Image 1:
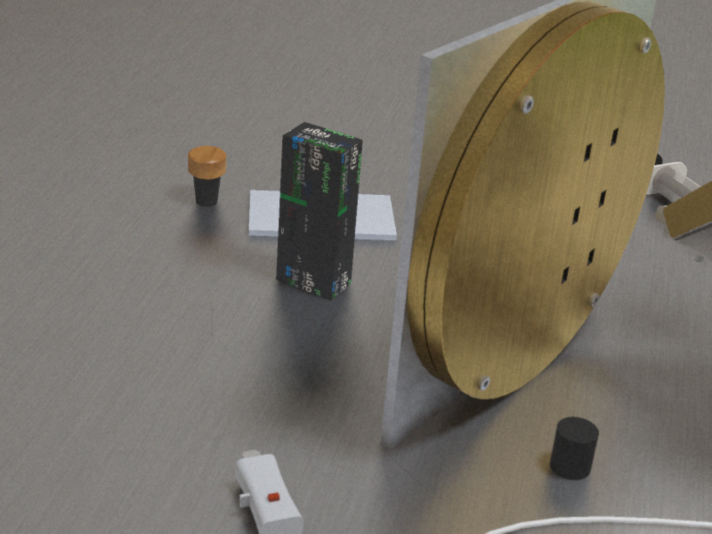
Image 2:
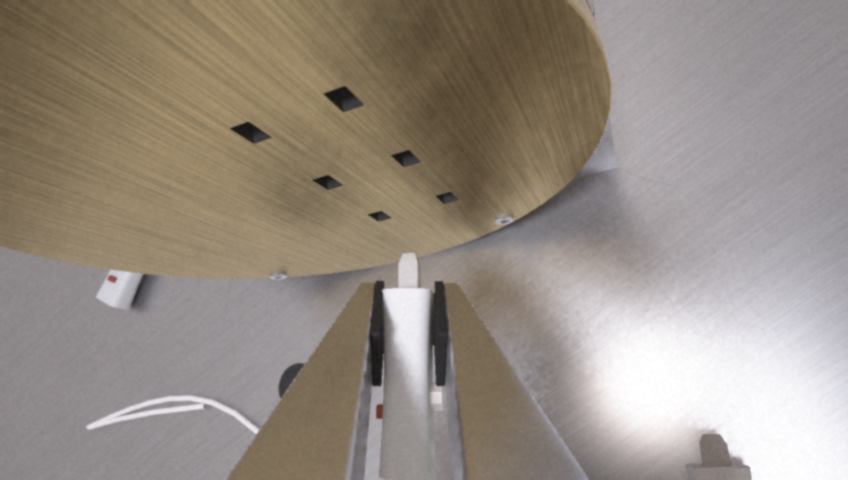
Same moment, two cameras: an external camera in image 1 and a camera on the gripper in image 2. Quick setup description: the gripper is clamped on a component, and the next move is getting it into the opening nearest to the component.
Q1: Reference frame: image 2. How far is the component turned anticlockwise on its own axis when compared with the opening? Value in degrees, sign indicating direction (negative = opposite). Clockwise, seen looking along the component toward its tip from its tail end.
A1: -17

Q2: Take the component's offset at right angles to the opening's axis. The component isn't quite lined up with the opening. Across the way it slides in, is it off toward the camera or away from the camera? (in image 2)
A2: toward

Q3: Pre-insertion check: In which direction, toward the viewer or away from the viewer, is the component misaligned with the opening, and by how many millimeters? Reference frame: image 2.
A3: Toward the viewer, 4.6 mm

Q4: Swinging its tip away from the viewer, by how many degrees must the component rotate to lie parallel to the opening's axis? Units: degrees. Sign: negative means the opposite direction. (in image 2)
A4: 7

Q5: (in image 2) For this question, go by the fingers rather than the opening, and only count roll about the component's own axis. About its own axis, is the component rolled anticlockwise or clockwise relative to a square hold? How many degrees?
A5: anticlockwise, 7 deg

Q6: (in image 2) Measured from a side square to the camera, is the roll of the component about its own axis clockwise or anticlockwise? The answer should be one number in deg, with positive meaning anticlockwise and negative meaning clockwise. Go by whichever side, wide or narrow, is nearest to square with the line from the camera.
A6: 7

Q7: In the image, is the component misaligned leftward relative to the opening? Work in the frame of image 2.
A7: Yes

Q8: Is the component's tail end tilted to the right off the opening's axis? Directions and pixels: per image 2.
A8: no

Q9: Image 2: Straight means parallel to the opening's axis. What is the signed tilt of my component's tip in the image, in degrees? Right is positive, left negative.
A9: 7°
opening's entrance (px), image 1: [602, 198]
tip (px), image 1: [658, 210]
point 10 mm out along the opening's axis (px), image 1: [621, 206]
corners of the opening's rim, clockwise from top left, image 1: [601, 192], [606, 189], [603, 204], [598, 208]
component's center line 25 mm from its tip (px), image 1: [704, 236]
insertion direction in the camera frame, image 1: [-0.77, -0.37, 0.52]
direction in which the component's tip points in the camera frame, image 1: [-0.66, -0.48, 0.58]
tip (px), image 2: [410, 255]
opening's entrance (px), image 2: [406, 158]
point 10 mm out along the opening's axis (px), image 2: [410, 194]
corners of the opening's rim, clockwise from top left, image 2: [390, 155], [408, 149], [421, 162], [403, 167]
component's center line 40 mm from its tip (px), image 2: [408, 437]
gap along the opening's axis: 27.2 mm
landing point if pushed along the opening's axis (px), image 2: [398, 151]
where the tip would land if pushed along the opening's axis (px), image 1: [604, 189]

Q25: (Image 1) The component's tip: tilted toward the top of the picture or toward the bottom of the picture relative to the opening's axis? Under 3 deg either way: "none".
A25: up

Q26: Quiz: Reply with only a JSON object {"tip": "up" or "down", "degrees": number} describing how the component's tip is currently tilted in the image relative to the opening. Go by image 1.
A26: {"tip": "up", "degrees": 7}

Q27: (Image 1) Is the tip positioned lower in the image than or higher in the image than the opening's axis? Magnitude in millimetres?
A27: higher, 4.4 mm
